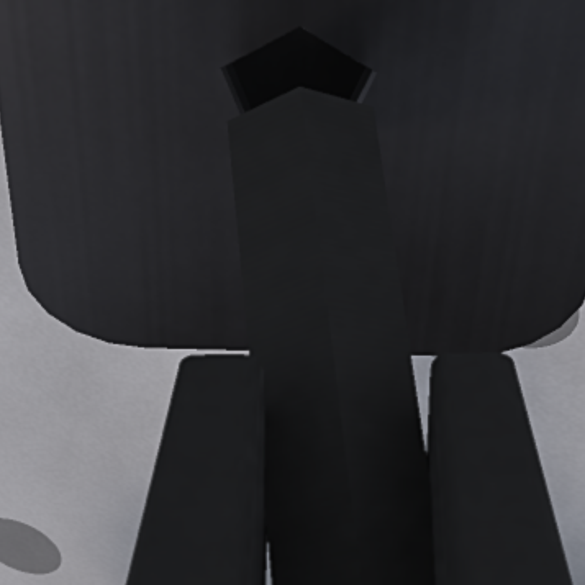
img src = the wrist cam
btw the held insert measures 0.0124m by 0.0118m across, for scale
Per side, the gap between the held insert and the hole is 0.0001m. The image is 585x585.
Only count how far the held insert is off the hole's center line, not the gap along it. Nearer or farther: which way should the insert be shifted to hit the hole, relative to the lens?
Nearer
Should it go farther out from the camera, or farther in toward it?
Farther in toward the camera, 0.9 mm.
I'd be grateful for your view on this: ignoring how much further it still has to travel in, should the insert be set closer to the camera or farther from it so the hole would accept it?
closer
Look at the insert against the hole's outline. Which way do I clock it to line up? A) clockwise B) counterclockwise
A
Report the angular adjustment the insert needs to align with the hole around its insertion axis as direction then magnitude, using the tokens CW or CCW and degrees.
CW 3.0
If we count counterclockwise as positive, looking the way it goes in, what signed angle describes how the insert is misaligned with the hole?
3.0°
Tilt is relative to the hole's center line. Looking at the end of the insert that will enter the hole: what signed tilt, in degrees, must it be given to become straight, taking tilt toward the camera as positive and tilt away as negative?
-18.6°
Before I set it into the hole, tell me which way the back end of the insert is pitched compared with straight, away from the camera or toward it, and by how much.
Away from the camera by 18.6°
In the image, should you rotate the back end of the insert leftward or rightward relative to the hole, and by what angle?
Leftward, 7.3°
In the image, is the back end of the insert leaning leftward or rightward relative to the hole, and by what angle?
Rightward, 7.3°
